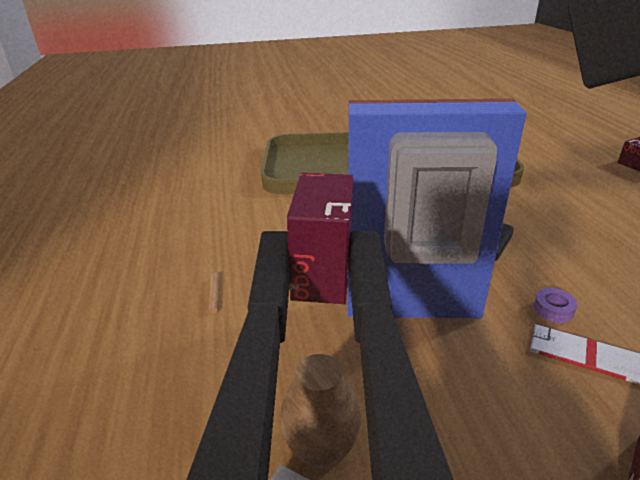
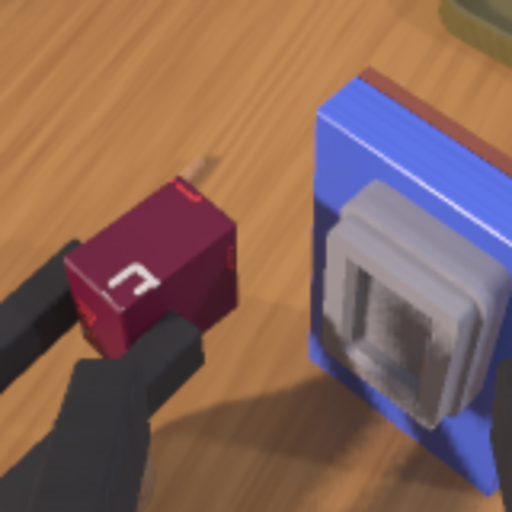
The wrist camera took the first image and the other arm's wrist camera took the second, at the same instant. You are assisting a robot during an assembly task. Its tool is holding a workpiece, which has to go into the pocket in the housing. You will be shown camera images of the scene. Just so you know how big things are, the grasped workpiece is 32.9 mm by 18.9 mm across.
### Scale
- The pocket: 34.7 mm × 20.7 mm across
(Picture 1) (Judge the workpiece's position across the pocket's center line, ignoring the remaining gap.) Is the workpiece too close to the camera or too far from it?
Too close
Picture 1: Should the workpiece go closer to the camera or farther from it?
Farther
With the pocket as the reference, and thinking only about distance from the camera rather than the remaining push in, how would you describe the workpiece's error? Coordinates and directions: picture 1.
Closer to the camera than the target
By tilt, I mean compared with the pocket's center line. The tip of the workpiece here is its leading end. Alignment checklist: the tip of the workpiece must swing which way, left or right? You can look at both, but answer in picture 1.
left
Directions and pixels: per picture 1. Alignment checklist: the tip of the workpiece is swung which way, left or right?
right
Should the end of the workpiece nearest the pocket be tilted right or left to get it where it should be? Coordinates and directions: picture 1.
left
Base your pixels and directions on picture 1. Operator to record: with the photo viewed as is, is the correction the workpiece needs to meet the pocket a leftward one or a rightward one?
Rightward
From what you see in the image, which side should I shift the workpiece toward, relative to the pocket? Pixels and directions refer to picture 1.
The right
